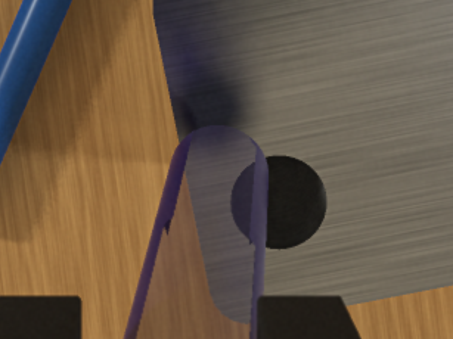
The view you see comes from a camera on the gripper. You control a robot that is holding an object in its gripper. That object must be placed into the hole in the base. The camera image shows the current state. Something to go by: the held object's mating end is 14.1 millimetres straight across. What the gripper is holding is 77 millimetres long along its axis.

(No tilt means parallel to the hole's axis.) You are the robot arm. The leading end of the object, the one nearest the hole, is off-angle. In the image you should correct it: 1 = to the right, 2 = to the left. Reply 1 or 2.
2
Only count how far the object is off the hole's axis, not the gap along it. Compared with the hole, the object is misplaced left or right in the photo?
Left
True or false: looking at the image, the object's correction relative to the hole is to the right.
True
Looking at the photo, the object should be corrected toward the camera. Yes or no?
No
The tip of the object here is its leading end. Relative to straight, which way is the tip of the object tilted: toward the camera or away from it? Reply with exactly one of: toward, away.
away
